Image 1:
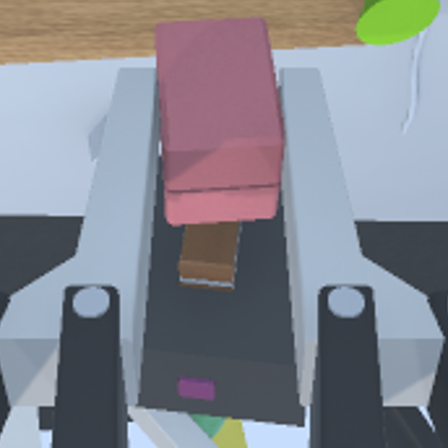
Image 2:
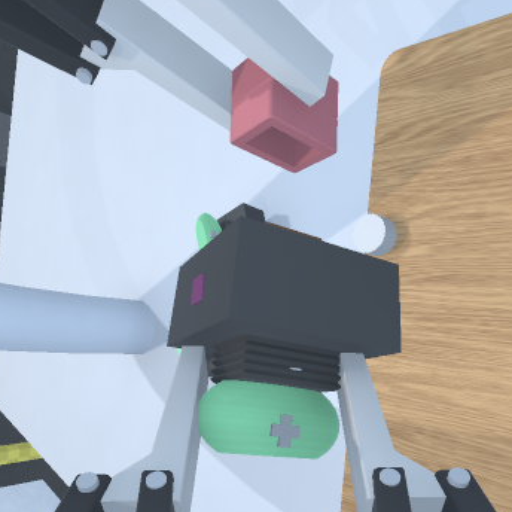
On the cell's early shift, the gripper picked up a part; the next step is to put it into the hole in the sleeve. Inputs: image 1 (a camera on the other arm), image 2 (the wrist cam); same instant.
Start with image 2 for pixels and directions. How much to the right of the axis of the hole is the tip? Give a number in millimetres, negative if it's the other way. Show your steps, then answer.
Tip at [285, 236], hole at [284, 148]
Gap along the axis ≈ 27.6 mm
Pushed straight in, it lands at [288, 150]
Its miss has a component of 4.3 px to the right
Scale that way ≈ 3.2 px/mm
Offset = 4.3 / 3.2 = 1.3 mm
Final answer: +1.3

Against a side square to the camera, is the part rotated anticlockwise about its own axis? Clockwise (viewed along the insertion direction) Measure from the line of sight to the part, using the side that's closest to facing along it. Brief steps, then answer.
Across its tip, its midline runs from [258, 228] to [311, 243]
Square to the camera, that would run from [255, 234] to [316, 238]
So it's rolled about 29° clockwise
Final answer: No

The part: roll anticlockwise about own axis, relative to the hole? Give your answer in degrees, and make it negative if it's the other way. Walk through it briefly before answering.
Across its tip, its midline runs from [258, 228] to [311, 243]
Matched to the hole, that would run from [262, 225] to [307, 245]
So it's rolled about 13° anticlockwise
Final answer: +13

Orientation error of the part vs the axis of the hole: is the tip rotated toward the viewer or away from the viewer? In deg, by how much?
Away, 3°

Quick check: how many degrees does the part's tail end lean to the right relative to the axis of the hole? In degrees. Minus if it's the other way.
-2

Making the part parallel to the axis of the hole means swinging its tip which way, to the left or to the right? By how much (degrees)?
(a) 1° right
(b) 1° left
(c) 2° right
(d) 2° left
d

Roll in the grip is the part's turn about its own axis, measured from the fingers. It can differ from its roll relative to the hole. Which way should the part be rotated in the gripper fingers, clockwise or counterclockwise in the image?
Counterclockwise
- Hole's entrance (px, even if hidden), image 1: [214, 158]
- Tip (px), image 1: [211, 225]
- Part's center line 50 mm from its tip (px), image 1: [213, 337]
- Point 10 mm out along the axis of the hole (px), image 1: [213, 187]
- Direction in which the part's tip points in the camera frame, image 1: [0.00, -0.67, -0.75]
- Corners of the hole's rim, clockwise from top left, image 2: [244, 143], [271, 126], [322, 152], [294, 167]
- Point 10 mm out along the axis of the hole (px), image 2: [283, 179]
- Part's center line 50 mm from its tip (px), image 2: [274, 396]
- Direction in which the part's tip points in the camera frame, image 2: [0.07, -0.99, 0.12]
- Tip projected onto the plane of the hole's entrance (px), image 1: [214, 150]

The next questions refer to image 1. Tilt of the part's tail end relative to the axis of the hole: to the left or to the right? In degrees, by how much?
Right, 1°

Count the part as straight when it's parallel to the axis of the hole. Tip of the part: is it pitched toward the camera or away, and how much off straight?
Away, 4°

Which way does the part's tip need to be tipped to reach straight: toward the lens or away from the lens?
Toward the lens, by 4°.
